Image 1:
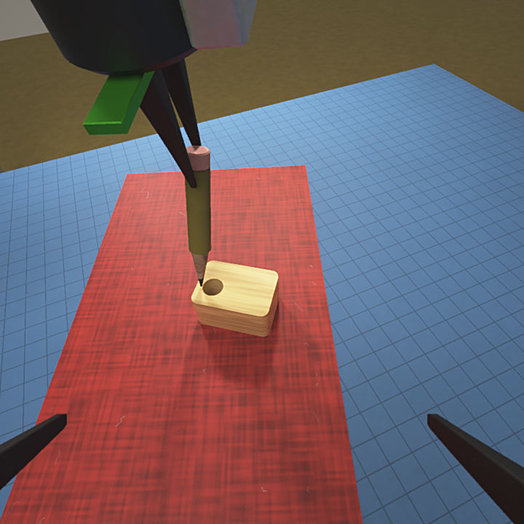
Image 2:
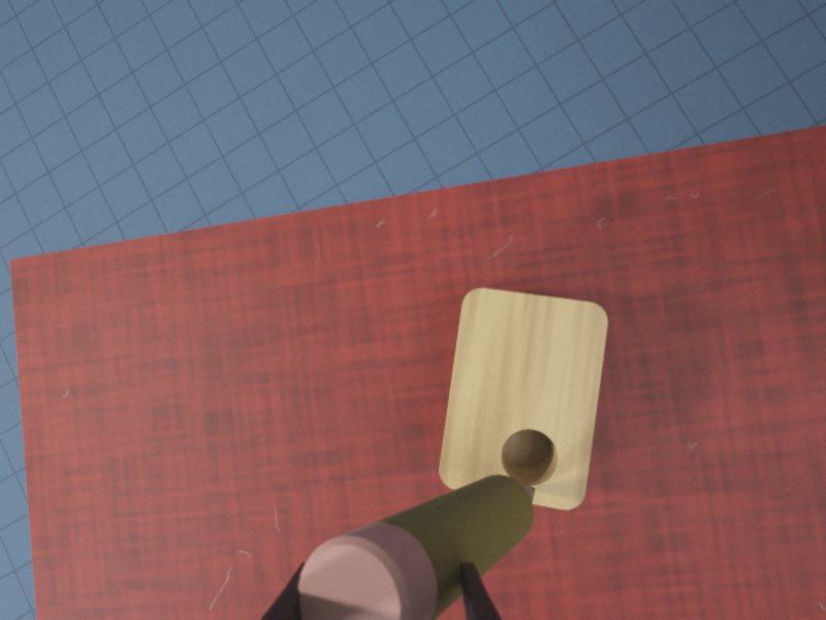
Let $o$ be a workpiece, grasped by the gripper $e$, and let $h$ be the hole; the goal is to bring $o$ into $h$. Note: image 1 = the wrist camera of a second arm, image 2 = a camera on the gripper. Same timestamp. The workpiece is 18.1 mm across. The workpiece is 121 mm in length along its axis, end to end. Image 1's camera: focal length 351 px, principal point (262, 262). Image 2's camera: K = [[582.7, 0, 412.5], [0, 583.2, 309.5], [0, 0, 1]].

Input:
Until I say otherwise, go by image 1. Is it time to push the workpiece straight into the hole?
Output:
No. Tilt the workpiece's rear end 11° left and 11° closer to the camera, pivoting on its leading end. Shift the workpiece 9.5 mm right and 3.5 mm closer to the camera. Then guide it straight in.
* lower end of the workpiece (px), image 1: (201, 286)
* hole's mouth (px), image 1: (212, 287)
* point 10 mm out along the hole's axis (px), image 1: (211, 280)
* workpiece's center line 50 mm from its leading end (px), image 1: (199, 238)
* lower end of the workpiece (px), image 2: (532, 489)
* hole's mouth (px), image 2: (529, 457)
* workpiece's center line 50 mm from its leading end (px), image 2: (489, 516)
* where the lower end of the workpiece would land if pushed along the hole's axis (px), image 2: (532, 488)
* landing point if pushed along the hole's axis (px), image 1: (201, 287)
